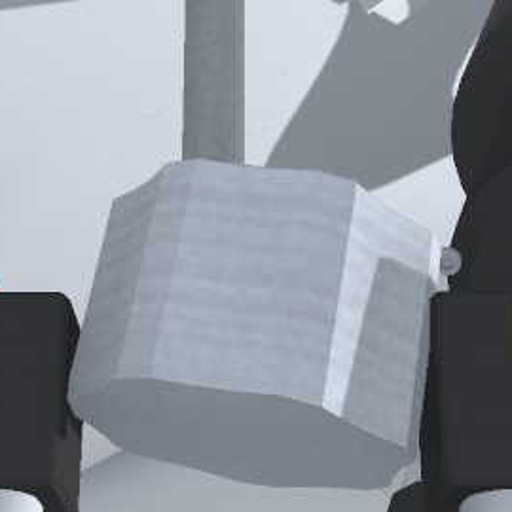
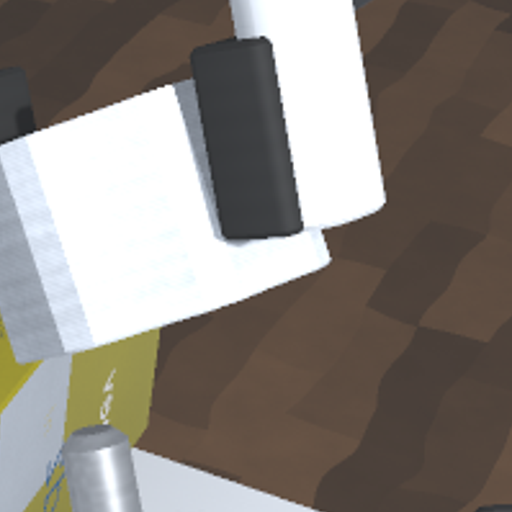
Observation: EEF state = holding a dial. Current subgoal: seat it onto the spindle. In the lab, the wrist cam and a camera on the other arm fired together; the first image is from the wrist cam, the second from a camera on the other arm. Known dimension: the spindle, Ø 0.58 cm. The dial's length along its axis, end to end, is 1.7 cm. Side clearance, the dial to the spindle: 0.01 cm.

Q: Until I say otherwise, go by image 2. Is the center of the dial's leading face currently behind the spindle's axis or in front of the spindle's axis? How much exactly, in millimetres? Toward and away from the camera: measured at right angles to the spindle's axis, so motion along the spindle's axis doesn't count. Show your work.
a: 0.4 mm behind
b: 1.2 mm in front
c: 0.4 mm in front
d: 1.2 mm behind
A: Image 2: leading end at (173, 312), spindle at (91, 430)
Image 1: leading end at (275, 236), spindle at (213, 184)
Let g be the gap along the axis, d the offset away from image 2's camera, and s the offset to the right in image 2
s ≈ 8.4 mm
In image 2 it looks 8.4 mm out along the axis: 0.98 g + 0.22 d - 0.01 s = 8.4
In image 1 it looks 5.2 mm across the axis (right is positive): -0.69 d + 0.72 s = 5.2
Solving: g = 8.4 mm, d = 1.2 mm
Answer: d
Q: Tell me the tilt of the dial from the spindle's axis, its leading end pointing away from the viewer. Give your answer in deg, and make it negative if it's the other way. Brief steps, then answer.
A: Leading end at (173, 312)
10 mm back along its center line: (135, 198)
If it were straight, that would be at (151, 195)
The difference has a component of 1.7 px away from the viewer
At about 1.46 px/mm, that's 1.7 / 1.46 = 1.2 mm
Its tail end leans asin(1.2 / 10) = 7° that way, so its leading end points toward the viewer
Answer: -7
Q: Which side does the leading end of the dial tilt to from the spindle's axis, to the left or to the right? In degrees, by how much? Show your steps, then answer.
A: Leading end at (173, 312)
10 mm back along its center line: (135, 198)
If it were straight, that would be at (151, 195)
The difference has a component of 16.4 px to the left
At about 12.25 px/mm, that's 16.4 / 12.25 = 1.3 mm
Its tail end leans asin(1.3 / 10) = 7° that way, so its leading end points to the right
Answer: 7° right
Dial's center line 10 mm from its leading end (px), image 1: (254, 350)
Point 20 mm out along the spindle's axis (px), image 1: (211, 397)
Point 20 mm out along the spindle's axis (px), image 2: (46, 197)
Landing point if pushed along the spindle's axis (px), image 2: (191, 408)
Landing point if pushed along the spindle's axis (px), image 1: (273, 148)
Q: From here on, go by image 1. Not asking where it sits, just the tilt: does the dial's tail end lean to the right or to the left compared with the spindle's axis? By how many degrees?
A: 10° left
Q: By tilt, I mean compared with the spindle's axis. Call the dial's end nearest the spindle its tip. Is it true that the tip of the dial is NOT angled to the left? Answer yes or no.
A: yes
